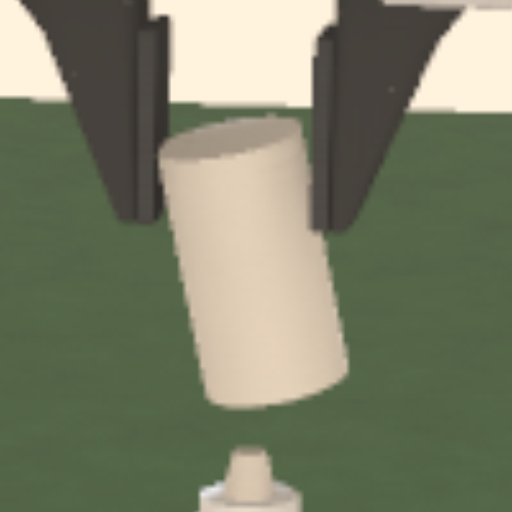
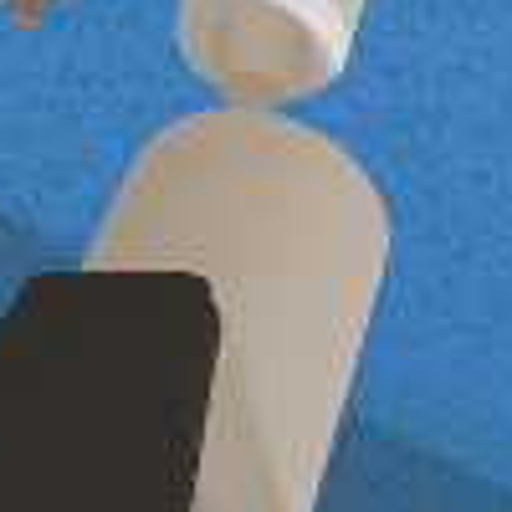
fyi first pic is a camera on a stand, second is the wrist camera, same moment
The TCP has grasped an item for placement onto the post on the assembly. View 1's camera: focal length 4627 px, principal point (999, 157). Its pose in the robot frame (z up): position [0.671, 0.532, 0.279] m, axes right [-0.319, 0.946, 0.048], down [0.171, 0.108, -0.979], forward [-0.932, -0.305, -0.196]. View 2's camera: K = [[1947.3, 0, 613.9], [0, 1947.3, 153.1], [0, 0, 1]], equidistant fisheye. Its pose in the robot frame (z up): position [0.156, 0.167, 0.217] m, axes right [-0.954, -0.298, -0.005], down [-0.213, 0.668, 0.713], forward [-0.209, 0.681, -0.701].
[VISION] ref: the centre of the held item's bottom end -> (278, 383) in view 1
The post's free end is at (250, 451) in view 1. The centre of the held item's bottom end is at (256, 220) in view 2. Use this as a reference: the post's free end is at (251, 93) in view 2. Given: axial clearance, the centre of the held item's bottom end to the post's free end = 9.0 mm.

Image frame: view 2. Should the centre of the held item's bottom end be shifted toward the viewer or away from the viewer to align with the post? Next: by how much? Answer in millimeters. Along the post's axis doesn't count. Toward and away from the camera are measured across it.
2.9 mm toward

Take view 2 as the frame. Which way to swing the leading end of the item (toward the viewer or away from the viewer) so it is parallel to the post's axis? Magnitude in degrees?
10° toward

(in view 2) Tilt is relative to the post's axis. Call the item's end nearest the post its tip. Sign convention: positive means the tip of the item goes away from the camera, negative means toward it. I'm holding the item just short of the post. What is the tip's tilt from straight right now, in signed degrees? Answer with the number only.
10
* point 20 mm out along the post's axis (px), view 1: (252, 300)
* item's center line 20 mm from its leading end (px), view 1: (248, 236)
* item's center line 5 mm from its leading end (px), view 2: (238, 265)
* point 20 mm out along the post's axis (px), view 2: (209, 314)
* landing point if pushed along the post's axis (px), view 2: (272, 126)
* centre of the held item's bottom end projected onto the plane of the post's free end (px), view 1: (276, 450)
